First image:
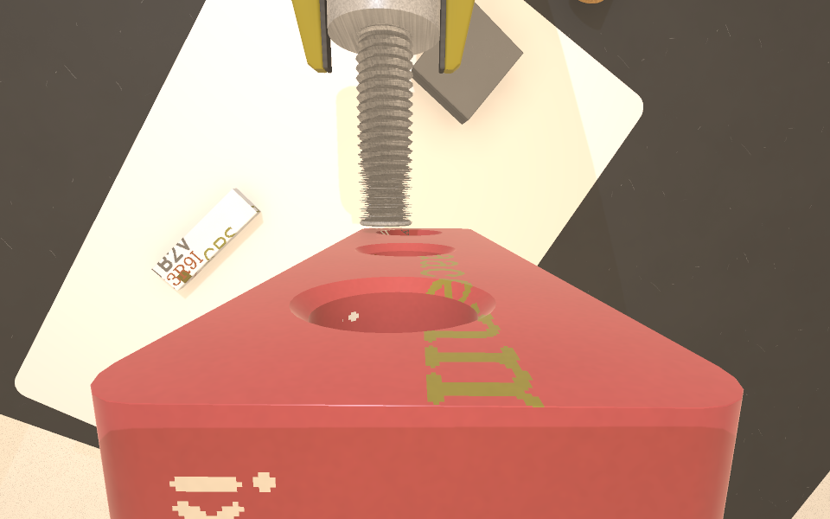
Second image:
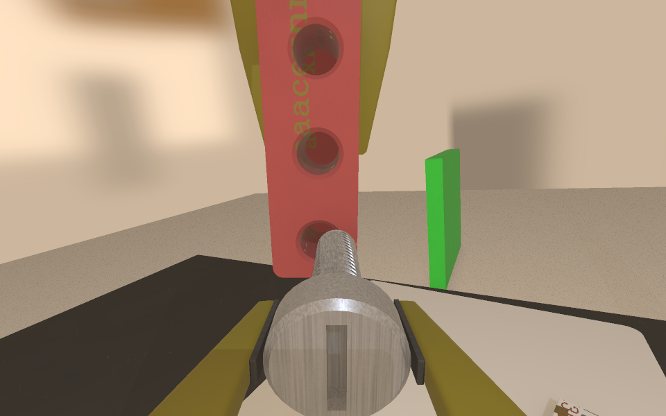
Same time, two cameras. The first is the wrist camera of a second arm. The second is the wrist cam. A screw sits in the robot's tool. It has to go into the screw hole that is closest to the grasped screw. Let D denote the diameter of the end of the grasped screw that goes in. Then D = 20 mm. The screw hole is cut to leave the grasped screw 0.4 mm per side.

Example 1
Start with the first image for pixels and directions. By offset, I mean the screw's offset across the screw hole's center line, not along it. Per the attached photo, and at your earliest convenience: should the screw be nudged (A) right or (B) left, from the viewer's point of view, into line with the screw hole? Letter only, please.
A
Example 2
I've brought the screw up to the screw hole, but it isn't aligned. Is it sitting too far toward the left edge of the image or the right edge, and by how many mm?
The left edge, 8.6 mm
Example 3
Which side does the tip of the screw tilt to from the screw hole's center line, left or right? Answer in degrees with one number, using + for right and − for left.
0
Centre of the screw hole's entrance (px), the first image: (409, 232)
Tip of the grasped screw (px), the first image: (385, 224)
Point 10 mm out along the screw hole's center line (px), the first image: (409, 204)
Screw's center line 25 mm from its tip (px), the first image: (385, 155)
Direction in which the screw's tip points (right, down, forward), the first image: [-0.01, 0.99, 0.16]
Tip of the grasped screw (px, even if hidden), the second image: (336, 247)
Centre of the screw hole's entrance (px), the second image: (319, 243)
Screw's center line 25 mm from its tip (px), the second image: (336, 269)
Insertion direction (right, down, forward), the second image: [0.01, -0.26, 0.97]
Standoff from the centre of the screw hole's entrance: 2.6 mm
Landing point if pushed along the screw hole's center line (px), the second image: (336, 245)
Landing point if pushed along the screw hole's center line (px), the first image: (385, 231)
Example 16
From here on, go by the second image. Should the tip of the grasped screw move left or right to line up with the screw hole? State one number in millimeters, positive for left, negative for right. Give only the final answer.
8.8
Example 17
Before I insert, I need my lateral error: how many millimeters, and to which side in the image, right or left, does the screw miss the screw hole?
8.8 mm, right
